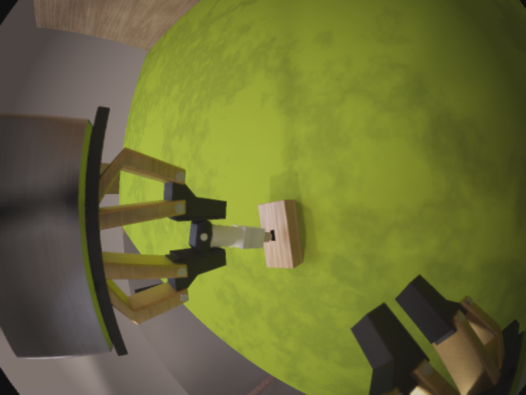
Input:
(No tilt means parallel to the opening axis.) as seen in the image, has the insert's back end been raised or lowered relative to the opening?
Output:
it's been raised.
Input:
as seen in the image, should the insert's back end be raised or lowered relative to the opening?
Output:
it should be lowered.
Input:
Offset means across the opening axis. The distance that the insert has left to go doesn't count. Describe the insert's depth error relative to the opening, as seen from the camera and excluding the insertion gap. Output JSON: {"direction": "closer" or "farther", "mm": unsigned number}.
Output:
{"direction": "closer", "mm": 3.0}
